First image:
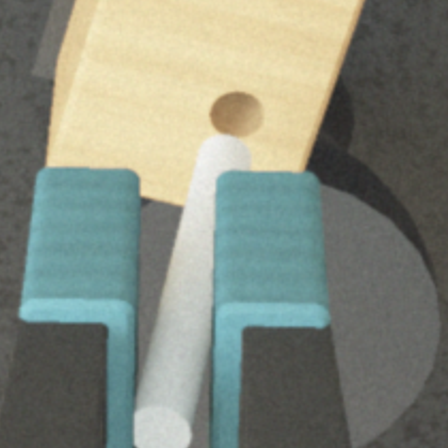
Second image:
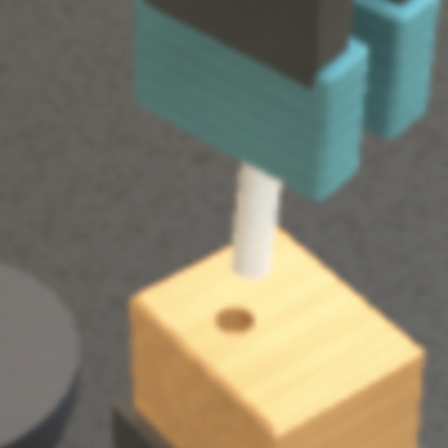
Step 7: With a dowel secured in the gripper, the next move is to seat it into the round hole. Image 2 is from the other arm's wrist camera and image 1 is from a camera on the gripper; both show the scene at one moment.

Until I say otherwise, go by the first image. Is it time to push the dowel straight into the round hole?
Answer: Not yet. Tilt the dowel's back end 8 degrees to the right, pivoting on its tip. Shift the dowel 1 mm to the right and 1 mm away from the viewer. Then push it straight in.
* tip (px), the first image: (225, 157)
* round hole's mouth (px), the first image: (237, 114)
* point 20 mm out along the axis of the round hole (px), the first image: (239, 253)
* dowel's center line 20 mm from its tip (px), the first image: (190, 304)
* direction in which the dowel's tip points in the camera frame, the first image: [0.15, -0.38, 0.91]
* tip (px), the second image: (249, 267)
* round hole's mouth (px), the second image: (234, 320)
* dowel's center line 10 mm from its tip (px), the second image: (257, 198)
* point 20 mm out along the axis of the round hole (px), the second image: (234, 194)
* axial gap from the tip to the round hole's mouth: 9 mm
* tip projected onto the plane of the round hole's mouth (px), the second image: (249, 319)
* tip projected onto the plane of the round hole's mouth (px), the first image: (224, 101)

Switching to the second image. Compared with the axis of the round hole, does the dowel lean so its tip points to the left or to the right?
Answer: left

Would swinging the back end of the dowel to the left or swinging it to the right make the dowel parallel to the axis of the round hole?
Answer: left
